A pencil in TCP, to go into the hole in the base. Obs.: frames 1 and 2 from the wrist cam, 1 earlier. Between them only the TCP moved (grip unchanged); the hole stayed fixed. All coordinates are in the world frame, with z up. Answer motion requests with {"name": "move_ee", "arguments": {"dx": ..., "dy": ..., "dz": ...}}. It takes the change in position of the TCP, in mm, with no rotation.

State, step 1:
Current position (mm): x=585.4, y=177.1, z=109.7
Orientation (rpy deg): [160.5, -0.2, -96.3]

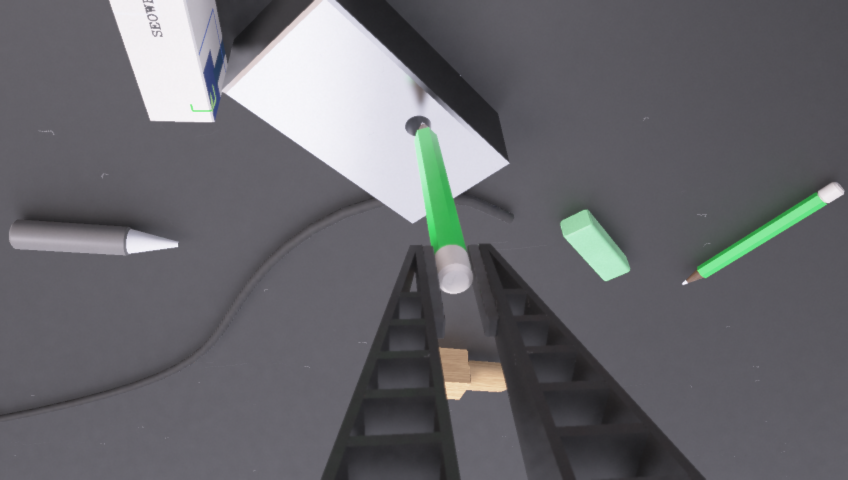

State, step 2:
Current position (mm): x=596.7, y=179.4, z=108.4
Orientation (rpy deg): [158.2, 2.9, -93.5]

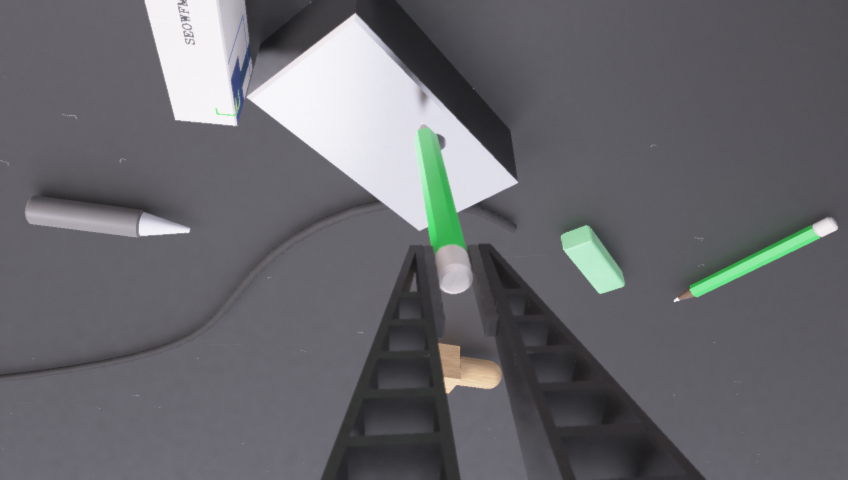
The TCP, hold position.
{"name": "move_ee", "arguments": {"dx": 0.0, "dy": 0.0, "dz": 0.0}}
